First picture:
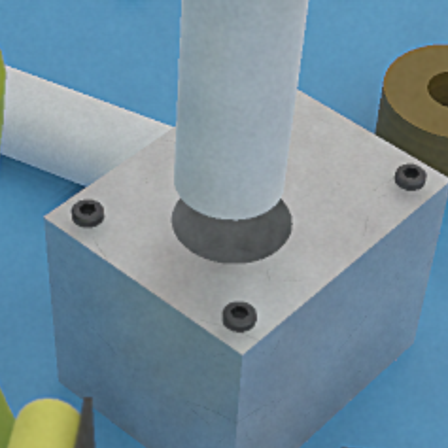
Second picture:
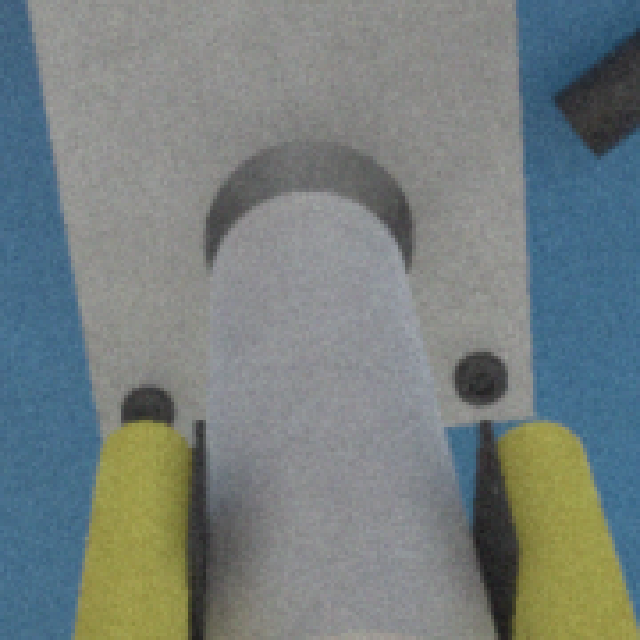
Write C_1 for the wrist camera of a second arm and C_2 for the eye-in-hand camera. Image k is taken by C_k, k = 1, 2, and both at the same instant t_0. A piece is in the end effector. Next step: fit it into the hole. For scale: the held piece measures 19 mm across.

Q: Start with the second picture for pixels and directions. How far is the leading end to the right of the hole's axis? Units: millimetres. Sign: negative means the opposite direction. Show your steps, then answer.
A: Leading end at (308, 284), hole at (309, 242)
Gap along the axis ≈ 9.5 mm
Pushed straight in, it lands at (305, 250)
Its miss has a component of 4.5 px left
Scale that way ≈ 9.79 px/mm
Offset = 4.5 / 9.79 = 0.5 mm
Answer: -0.5
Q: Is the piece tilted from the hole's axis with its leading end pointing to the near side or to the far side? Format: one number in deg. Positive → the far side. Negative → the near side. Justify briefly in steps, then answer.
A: If it were straight, the piece would be seen about 22° from end-on
It's seen about 21° from end-on
Its back end leans 22 - 21 = 1° to the near side, so its leading end points to the far side
Answer: 1
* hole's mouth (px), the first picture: (232, 220)
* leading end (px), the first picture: (229, 181)
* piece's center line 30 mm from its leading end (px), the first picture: (242, 33)
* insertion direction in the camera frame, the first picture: [-0.05, 0.60, 0.80]
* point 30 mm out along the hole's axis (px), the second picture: (318, 362)
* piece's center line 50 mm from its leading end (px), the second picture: (334, 524)
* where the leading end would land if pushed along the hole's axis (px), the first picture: (226, 221)
